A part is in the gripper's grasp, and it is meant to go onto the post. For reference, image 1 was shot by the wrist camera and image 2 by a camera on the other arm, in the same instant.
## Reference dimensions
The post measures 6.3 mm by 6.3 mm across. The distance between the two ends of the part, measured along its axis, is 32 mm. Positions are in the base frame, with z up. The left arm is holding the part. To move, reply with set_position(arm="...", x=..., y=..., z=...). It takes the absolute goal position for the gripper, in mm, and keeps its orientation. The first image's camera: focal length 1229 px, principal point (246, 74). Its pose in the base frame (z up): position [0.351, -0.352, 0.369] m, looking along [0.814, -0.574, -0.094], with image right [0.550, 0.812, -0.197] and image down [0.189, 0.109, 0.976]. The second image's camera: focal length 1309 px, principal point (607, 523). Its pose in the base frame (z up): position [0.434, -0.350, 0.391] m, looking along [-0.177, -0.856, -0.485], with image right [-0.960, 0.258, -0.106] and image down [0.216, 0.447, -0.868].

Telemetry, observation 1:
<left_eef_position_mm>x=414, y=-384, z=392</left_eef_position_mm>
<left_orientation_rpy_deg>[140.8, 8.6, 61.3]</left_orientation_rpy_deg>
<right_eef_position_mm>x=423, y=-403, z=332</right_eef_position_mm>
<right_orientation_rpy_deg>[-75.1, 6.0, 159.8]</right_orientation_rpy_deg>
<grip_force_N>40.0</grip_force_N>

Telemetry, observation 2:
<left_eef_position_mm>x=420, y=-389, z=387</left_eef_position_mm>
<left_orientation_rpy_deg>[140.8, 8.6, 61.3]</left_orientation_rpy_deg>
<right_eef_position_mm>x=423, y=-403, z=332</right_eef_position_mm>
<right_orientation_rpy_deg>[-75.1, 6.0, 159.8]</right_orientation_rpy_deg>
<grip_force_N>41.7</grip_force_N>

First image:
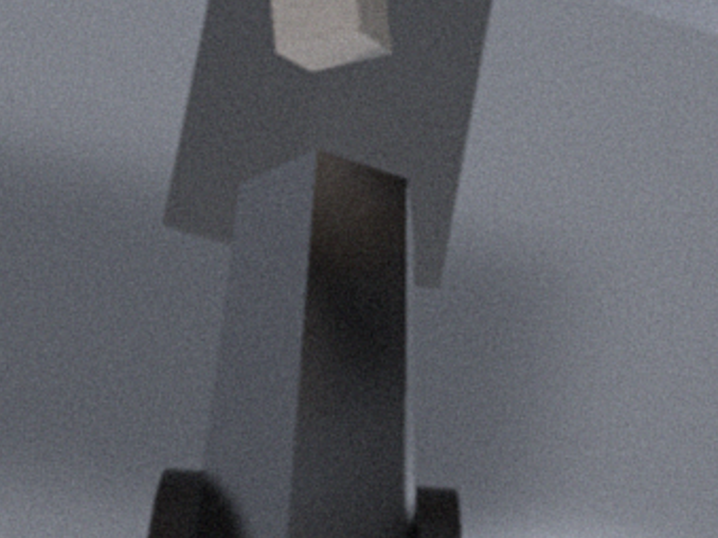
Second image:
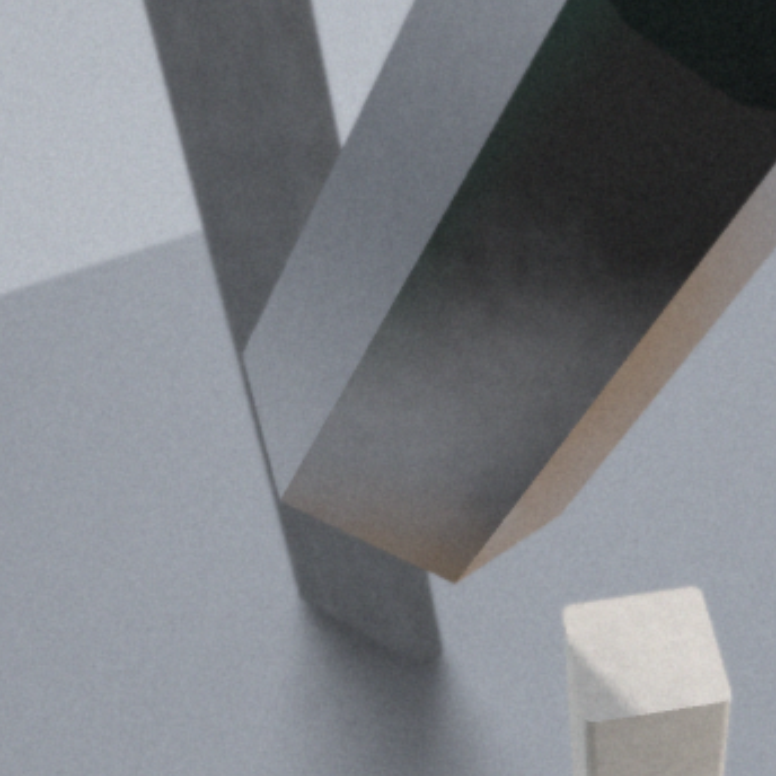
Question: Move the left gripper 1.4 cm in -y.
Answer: set_position(arm="left", x=420, y=-403, z=387)

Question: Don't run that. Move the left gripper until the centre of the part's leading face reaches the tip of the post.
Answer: set_position(arm="left", x=412, y=-386, z=376)
